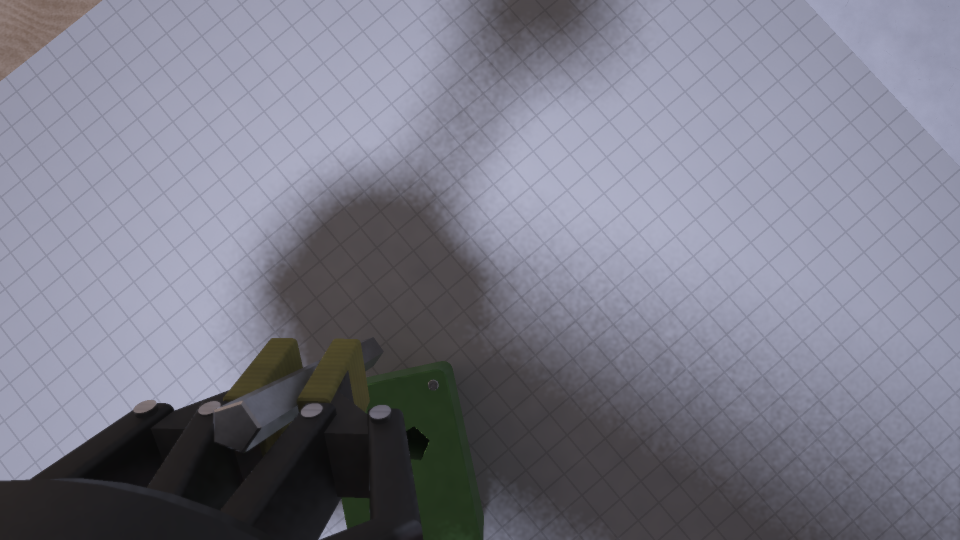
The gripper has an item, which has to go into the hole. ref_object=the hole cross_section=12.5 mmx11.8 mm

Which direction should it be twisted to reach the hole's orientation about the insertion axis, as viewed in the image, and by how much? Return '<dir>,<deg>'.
counterclockwise,12
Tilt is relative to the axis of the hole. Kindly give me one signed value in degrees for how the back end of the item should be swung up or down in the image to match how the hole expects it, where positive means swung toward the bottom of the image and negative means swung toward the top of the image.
-5°
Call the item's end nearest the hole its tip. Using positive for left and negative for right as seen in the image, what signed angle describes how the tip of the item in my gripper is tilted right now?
-4°
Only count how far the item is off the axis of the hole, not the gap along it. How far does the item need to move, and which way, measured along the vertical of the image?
34.5 mm toward the bottom
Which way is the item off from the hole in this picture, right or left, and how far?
Left, 15.4 mm
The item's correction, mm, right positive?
15.4 mm
